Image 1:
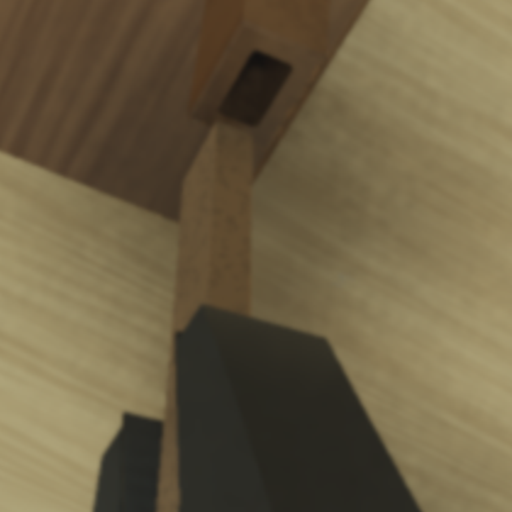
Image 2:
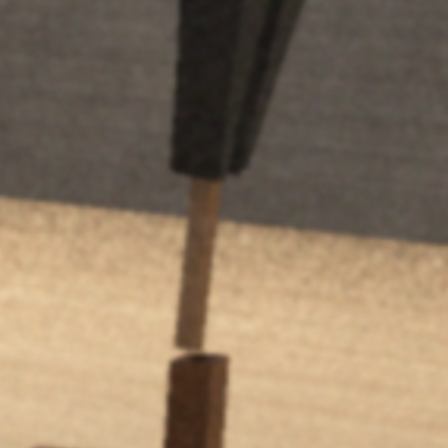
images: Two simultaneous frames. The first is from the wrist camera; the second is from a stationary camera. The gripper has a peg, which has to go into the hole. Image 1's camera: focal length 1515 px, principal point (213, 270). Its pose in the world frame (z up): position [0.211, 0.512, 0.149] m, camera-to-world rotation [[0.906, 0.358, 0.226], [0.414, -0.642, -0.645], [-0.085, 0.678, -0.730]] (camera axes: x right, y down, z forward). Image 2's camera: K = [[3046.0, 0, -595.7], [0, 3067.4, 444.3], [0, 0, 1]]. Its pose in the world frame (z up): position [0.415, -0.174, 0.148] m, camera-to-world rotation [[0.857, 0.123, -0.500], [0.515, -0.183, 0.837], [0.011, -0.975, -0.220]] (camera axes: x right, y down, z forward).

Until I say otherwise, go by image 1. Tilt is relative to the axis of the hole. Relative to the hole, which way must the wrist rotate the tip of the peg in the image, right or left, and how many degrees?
Right, 2.7 degrees
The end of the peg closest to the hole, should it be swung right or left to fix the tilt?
It should be swung right.
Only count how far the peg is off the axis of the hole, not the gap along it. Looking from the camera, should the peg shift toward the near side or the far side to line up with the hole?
Near side
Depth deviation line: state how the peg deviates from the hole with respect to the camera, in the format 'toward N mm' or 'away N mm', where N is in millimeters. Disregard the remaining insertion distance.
away 6.7 mm
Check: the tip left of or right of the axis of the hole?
Left
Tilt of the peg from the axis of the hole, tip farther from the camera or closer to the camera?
Farther
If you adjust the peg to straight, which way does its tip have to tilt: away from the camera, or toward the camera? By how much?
Toward the camera, 6.9 degrees
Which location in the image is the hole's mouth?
(255, 89)
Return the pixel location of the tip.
(217, 159)
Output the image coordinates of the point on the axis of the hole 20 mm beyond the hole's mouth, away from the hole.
(239, 227)
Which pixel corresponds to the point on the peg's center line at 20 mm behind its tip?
(211, 281)
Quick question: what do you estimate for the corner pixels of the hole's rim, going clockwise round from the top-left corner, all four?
(253, 48), (295, 66), (256, 129), (216, 112)
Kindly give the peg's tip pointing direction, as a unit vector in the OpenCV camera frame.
[0.03, -0.59, 0.81]
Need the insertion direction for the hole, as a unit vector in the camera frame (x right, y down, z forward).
[0.09, -0.68, 0.73]
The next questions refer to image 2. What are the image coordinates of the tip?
(188, 349)
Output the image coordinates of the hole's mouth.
(199, 357)
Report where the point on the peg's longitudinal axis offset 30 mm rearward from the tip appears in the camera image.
(204, 199)
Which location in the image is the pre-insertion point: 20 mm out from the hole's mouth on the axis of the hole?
(206, 259)
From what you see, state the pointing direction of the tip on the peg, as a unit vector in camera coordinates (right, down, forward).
[-0.08, 0.99, 0.11]
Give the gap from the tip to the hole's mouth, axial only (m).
0.0028 m
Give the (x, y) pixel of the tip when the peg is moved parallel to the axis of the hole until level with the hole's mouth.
(187, 363)
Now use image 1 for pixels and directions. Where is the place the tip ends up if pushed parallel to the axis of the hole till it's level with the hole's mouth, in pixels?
(220, 141)
